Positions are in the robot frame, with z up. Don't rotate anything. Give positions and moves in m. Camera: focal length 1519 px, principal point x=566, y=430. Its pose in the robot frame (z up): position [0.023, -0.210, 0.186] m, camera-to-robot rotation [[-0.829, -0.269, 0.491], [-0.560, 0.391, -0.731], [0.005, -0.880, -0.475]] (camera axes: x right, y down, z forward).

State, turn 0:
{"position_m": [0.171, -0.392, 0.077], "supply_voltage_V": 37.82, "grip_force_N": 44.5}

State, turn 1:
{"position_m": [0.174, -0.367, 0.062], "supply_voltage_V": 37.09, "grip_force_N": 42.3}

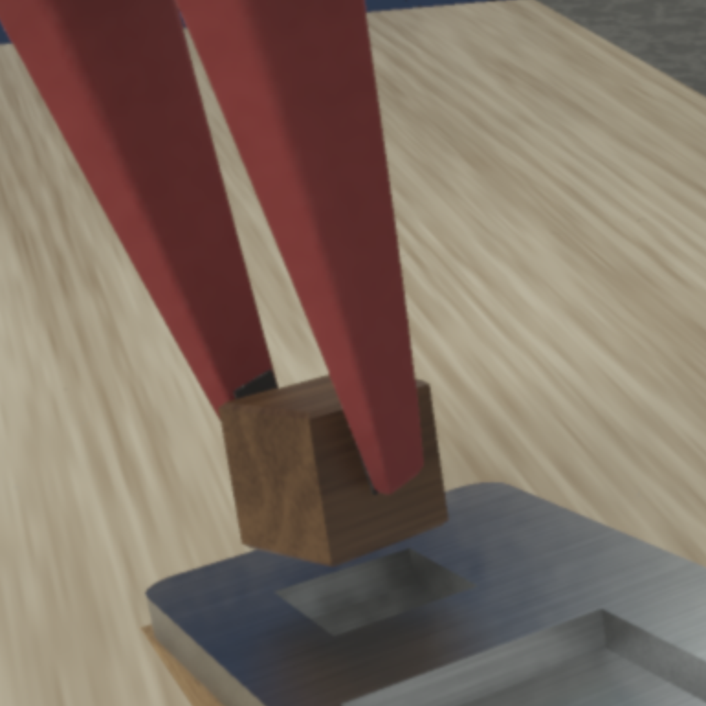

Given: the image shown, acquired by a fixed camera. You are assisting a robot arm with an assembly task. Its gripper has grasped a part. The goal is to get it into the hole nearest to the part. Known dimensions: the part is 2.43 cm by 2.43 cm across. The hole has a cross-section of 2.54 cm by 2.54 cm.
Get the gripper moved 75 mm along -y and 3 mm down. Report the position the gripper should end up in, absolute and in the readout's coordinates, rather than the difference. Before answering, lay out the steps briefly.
Now at [0.174, -0.367, 0.062]
Move by [0.000, -0.075, -0.003]
x: 0.174 + 0.000 = 0.174
y: -0.367 - 0.075 = -0.442
z: 0.062 - 0.003 = 0.059
Final answer: [0.174, -0.442, 0.059]

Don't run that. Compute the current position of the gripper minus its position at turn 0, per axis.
[0.003, 0.025, -0.015]
